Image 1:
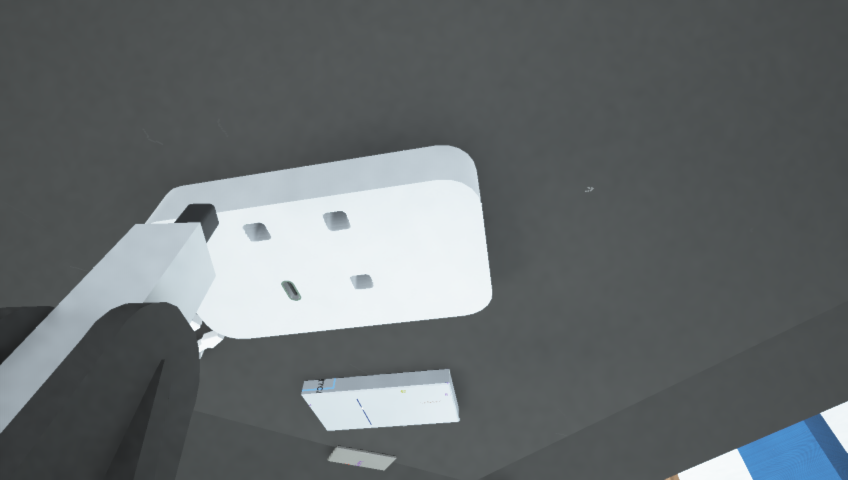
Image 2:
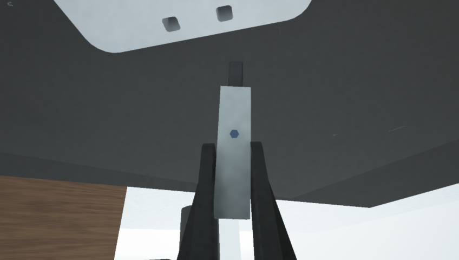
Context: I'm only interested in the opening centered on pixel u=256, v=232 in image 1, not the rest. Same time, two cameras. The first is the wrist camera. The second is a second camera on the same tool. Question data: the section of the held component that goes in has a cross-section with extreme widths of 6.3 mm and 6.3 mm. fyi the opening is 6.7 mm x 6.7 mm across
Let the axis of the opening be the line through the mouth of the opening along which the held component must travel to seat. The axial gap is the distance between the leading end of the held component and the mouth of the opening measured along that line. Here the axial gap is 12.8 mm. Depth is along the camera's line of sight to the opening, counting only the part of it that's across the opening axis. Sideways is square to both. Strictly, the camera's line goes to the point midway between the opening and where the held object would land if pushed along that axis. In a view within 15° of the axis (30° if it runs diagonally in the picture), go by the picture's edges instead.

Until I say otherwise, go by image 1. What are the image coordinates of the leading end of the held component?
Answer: (203, 214)

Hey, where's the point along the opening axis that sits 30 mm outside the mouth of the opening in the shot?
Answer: (219, 317)

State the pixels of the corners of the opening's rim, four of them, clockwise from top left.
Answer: (240, 225), (262, 222), (272, 239), (251, 242)

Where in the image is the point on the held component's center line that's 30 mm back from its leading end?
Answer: (145, 296)

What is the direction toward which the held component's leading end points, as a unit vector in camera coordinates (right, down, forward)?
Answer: [-0.08, -0.53, 0.84]

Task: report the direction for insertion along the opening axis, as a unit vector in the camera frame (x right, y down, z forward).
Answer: [0.01, -0.67, 0.74]

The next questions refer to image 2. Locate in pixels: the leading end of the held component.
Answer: (236, 65)

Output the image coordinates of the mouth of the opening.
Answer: (224, 13)

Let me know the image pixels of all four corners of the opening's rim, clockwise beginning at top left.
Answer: (215, 7), (231, 4), (233, 19), (218, 22)

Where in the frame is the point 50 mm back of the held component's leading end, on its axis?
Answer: (232, 174)

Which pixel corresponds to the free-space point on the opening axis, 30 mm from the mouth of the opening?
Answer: (228, 63)

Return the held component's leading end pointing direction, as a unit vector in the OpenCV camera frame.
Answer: [0.04, -0.93, 0.37]

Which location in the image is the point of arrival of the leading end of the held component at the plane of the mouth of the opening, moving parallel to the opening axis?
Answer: (234, 46)

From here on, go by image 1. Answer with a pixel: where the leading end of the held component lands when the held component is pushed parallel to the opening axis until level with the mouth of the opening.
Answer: (222, 183)

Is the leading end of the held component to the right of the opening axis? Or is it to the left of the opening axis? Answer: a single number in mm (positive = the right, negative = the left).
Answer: -13.2

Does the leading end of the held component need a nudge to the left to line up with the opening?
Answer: No

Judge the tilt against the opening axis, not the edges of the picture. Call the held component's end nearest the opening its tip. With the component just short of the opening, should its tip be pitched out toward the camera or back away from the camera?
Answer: Out toward the camera

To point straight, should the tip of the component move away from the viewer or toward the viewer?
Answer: toward

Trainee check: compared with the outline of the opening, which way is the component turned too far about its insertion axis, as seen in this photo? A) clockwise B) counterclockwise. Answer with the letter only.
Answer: A

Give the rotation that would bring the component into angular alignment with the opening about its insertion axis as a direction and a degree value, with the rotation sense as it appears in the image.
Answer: anticlockwise 11.7 deg

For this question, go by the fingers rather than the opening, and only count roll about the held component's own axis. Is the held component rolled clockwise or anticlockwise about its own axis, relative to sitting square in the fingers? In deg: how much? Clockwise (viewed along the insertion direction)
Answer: Clockwise, 2.8°

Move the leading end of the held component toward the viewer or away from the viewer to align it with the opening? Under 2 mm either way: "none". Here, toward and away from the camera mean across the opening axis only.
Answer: Away

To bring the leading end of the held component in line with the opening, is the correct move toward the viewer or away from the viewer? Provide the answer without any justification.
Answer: Away

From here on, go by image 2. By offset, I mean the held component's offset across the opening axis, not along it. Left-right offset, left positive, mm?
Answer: -3.1 mm

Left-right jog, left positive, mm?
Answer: 3.1 mm
